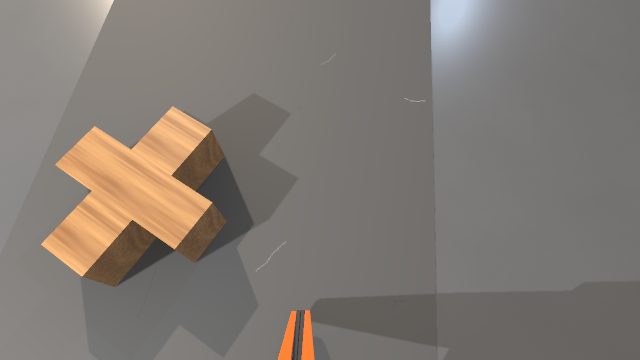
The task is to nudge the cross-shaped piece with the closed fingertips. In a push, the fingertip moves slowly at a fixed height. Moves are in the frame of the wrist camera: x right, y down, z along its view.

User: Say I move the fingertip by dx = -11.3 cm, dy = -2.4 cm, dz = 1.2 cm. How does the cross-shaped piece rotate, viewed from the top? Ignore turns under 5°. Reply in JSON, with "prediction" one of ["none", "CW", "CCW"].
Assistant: {"prediction": "CW"}

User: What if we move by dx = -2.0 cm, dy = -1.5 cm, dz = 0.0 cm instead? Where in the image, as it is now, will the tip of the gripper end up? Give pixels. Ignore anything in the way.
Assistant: (257, 284)
